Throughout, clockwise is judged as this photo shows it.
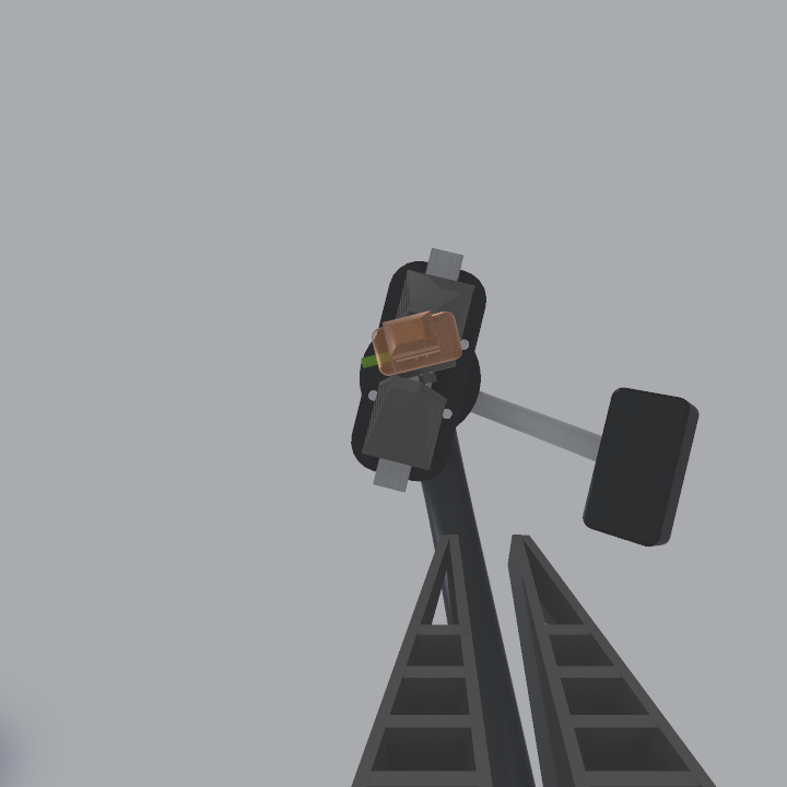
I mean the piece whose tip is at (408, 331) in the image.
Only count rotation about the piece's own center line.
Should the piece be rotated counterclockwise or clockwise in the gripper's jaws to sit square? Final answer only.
Clockwise
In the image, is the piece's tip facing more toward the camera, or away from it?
Toward
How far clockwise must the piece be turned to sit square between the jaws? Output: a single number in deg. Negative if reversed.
27.4
